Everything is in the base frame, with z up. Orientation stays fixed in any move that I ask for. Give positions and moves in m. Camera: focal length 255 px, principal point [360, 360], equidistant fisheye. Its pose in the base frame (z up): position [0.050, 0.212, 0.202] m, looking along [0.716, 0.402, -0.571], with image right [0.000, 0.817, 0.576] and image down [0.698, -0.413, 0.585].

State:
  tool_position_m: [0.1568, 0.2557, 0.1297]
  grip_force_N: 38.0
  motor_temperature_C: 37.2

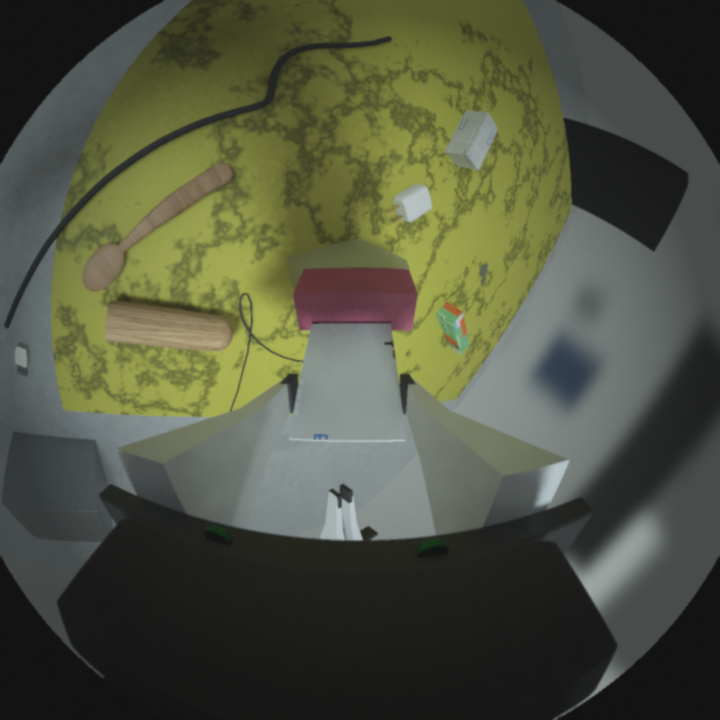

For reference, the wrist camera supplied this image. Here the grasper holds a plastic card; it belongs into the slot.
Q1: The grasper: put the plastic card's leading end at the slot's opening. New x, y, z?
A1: [0.1568, 0.2564, 0.1288]
